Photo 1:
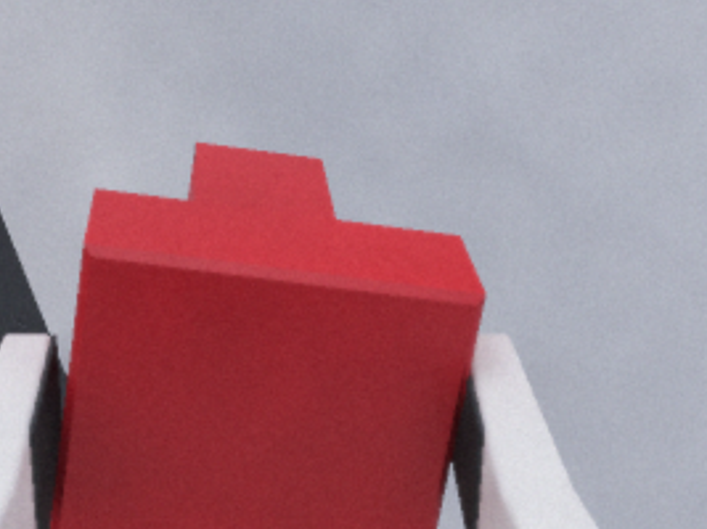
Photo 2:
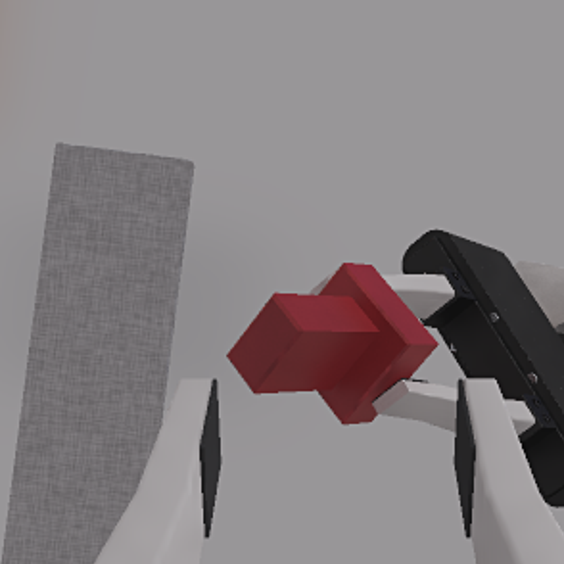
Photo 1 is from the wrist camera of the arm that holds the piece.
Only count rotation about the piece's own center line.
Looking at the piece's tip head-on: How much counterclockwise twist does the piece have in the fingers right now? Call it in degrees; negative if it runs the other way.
8.4
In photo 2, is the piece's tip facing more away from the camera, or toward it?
Toward
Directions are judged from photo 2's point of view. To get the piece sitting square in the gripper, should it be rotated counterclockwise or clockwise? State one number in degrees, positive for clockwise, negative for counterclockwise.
8.4
